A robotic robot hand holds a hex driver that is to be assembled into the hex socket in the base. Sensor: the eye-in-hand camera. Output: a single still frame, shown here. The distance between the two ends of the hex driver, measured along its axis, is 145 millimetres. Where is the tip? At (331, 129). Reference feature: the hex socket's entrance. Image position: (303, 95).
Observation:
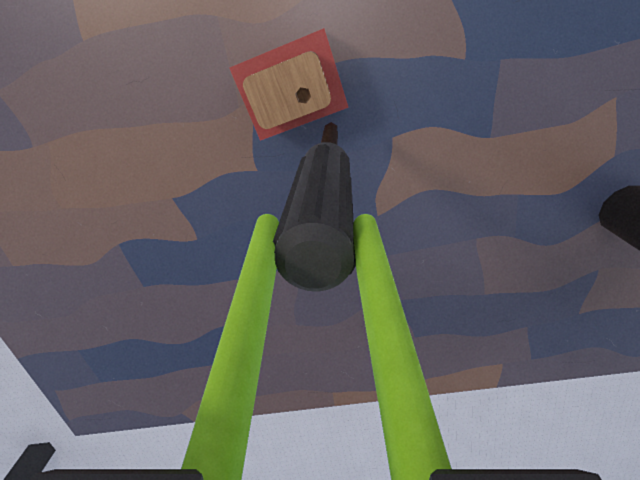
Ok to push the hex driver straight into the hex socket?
No. Tilt the hex driver's tail end 3 degrees right, pivoting on its tip. Turn it 20 degrees counterclockwise, as seen from its tail end. Shift the hex driver 15.6 mm left and 17.7 mm up in the image. Then push it straight in.
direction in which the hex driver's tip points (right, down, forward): [0.06, -0.48, 0.87]
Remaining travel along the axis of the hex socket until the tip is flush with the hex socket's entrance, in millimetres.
Unclear when looking along the axis: probably 0 to 8 mm. A side view would settle it.
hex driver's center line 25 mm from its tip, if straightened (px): (332, 138)
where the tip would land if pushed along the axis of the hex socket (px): (331, 128)
